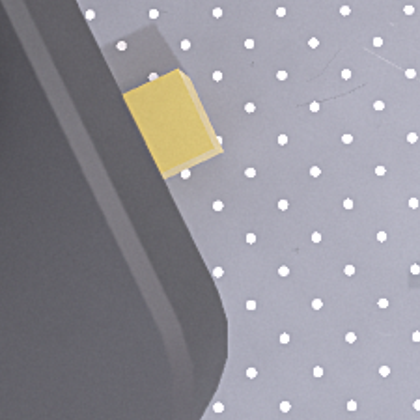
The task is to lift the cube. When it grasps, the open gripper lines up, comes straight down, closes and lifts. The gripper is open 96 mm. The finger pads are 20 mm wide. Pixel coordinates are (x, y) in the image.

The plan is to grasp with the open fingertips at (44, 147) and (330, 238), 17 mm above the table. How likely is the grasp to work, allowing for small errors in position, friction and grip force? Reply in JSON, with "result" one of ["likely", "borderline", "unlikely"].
{"result": "unlikely"}
